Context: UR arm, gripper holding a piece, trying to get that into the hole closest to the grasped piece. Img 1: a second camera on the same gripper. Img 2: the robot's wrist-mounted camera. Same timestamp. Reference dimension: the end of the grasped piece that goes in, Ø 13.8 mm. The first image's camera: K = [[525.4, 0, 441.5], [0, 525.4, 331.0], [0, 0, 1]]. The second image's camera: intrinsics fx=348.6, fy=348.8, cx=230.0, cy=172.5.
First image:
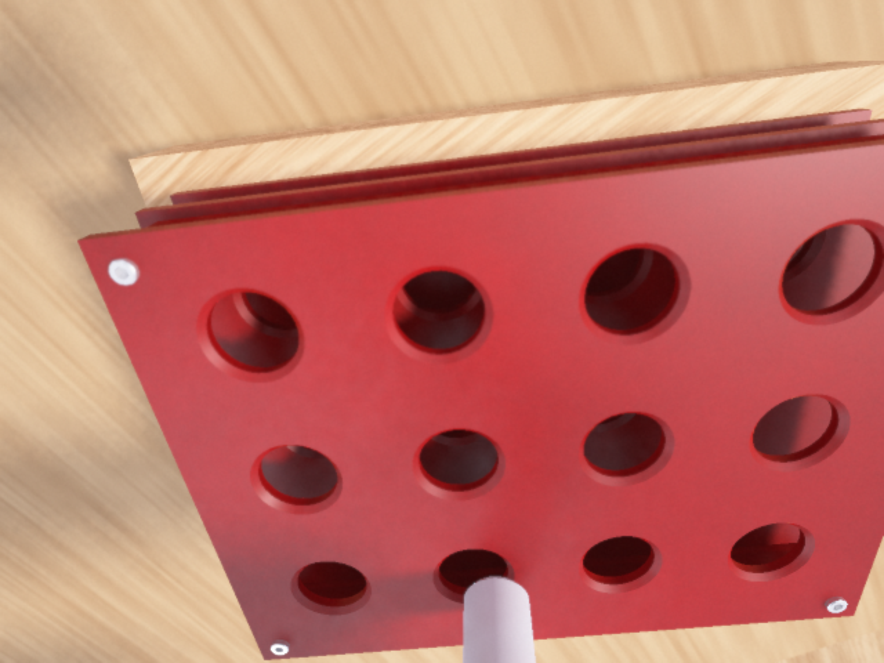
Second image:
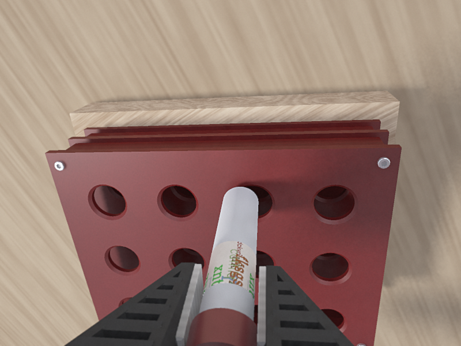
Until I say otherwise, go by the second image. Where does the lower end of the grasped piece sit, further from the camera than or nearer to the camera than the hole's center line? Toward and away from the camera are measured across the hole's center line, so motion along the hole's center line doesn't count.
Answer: nearer
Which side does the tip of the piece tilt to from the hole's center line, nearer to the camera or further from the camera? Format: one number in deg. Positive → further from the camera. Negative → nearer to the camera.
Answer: -1
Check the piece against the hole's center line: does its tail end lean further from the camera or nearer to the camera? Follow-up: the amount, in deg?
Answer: further, 1°
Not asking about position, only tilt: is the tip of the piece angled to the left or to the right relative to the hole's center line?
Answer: left
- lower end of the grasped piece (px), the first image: (496, 596)
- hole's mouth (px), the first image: (473, 577)
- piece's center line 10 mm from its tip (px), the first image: (498, 641)
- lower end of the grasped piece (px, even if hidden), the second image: (240, 200)
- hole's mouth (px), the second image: (253, 204)
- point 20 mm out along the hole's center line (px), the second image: (247, 233)
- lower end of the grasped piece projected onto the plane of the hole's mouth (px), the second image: (241, 197)
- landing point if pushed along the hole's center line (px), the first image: (494, 585)
